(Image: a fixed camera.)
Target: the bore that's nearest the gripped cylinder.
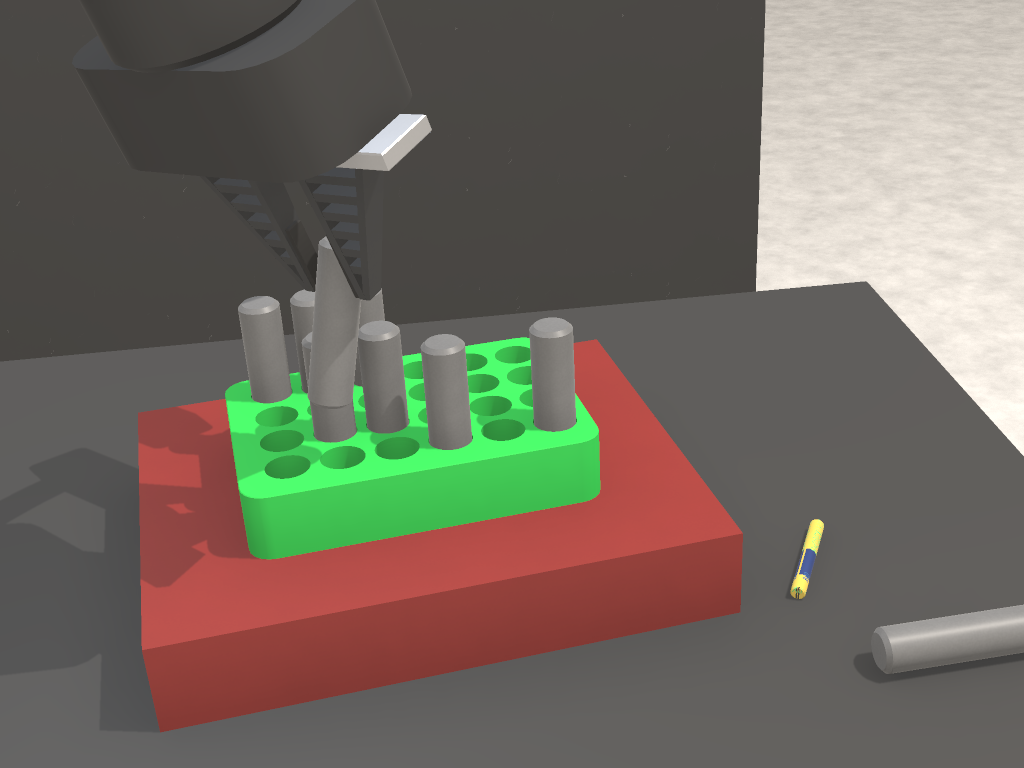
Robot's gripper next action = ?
Tilt the gripped cylinder's upper end 11° left and 4° toward the camera, pivoting on its tip. Move the gripped cylinder 2.1 mm right and 0.7 mm away from the camera. Then slide it straight in.
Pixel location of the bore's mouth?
(342, 457)
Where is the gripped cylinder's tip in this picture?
(329, 401)
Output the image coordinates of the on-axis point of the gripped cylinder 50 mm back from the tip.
(340, 268)
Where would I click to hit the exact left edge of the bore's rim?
(320, 460)
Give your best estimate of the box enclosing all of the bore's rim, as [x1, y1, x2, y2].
[320, 445, 365, 469]
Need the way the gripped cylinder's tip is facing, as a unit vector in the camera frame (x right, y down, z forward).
[-0.12, 0.93, 0.36]
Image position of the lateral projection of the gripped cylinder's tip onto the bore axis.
(335, 400)
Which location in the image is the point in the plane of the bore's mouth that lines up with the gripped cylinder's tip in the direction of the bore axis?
(337, 459)
